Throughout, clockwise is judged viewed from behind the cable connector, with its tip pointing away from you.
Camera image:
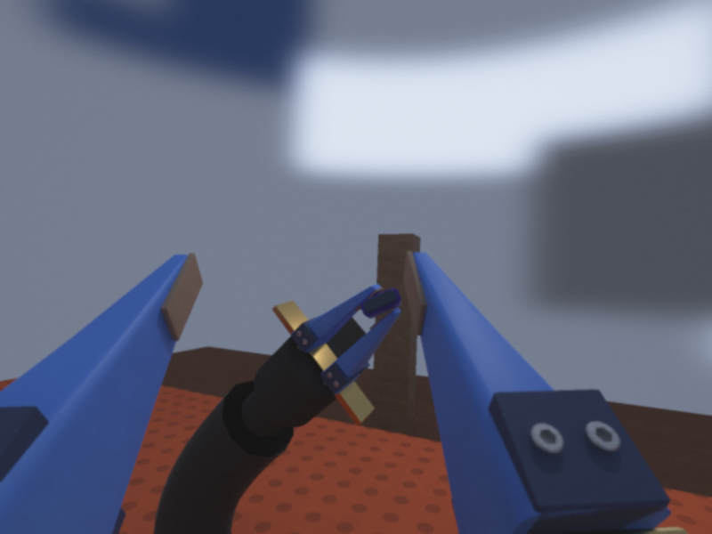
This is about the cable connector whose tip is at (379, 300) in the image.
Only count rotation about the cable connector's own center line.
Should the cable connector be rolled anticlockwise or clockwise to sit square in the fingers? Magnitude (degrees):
clockwise, 15°
